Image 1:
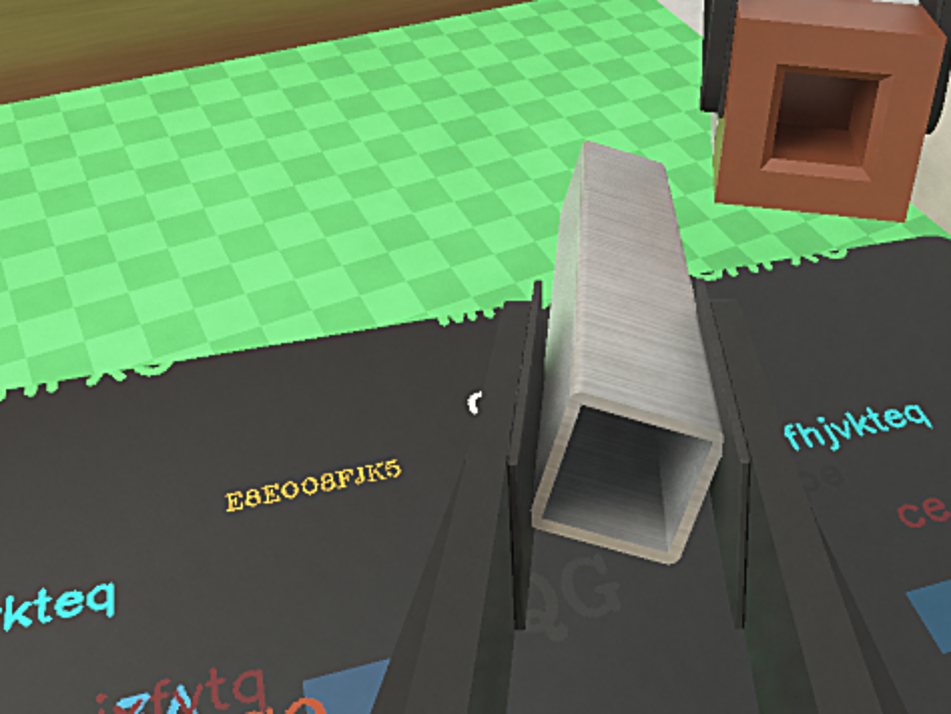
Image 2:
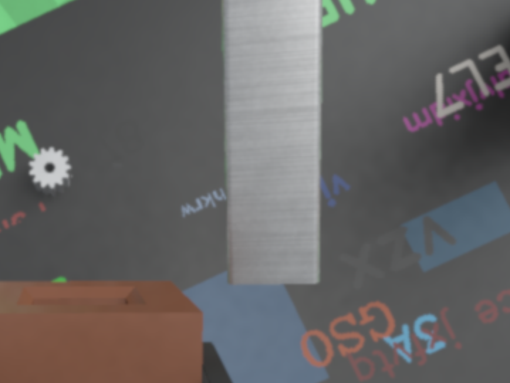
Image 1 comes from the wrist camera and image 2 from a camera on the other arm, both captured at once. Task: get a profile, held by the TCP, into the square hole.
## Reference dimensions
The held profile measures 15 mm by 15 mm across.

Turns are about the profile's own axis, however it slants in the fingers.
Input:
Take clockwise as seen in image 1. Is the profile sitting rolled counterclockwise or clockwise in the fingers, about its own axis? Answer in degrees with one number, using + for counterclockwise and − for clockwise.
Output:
-18

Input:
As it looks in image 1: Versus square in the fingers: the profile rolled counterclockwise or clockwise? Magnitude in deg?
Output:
Clockwise, 18°

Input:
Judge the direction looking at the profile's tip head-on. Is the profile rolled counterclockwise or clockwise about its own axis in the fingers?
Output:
Counterclockwise

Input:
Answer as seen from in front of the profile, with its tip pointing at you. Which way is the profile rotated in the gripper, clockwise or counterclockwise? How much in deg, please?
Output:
Counterclockwise, 18°
